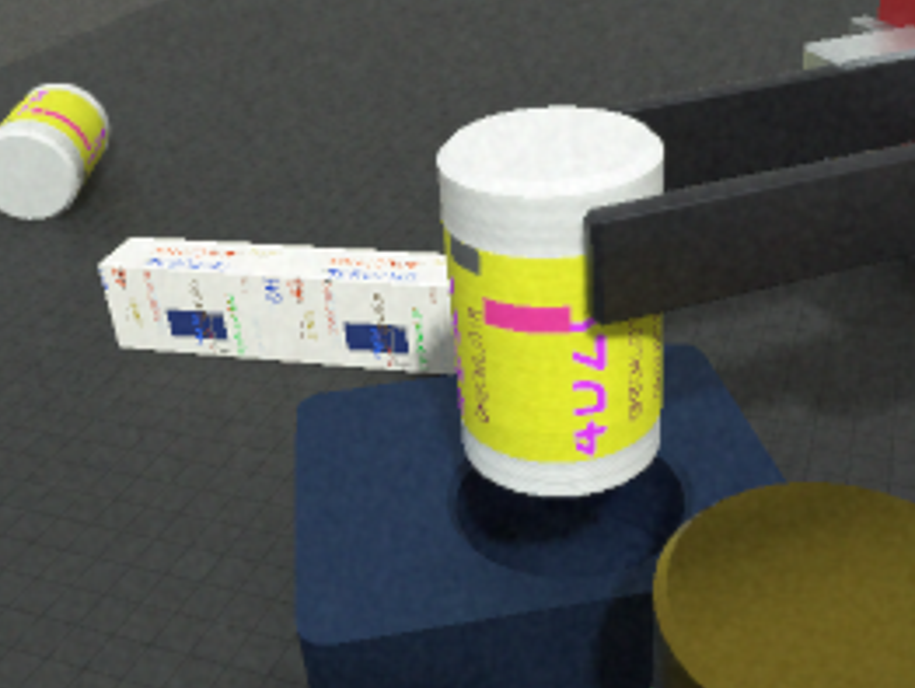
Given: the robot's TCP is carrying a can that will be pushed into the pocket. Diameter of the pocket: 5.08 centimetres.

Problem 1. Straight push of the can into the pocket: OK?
Yes. It's lined up and straight, so push it straight in.
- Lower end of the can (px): (561, 440)
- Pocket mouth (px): (569, 491)
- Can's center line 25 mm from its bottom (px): (557, 340)
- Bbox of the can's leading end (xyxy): [473, 391, 650, 497]
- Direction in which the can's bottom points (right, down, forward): [0.06, 0.88, 0.47]
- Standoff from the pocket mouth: 15 mm
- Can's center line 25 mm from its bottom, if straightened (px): (557, 340)
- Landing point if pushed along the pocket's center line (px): (563, 496)
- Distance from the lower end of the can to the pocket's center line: 2 mm
